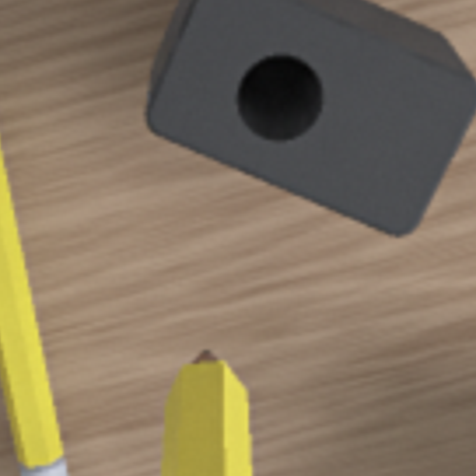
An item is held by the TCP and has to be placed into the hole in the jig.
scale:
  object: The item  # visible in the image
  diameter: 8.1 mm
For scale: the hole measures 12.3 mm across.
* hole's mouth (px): (280,98)
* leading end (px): (206,353)
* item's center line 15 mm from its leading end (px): (206,406)
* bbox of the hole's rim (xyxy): [236, 54, 323, 141]
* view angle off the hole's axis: 12°
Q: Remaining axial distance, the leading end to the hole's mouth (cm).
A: Unclear from nearly end-on: about 5.80 to 8.30 cm. A look from the side would settle it.
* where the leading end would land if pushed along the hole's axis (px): (207,179)
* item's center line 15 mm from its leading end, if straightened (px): (206,406)
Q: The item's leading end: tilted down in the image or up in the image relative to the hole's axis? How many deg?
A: 0°
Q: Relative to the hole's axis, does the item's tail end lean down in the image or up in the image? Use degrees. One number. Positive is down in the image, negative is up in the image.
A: 0
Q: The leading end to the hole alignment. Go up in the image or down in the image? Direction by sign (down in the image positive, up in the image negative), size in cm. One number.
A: -1.17
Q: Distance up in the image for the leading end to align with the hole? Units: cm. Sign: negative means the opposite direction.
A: 1.17
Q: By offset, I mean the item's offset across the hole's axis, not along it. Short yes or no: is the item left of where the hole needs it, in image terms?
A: Yes
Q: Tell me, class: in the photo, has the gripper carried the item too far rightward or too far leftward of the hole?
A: It has carried it too far leftward.
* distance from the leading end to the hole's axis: 1.54 cm
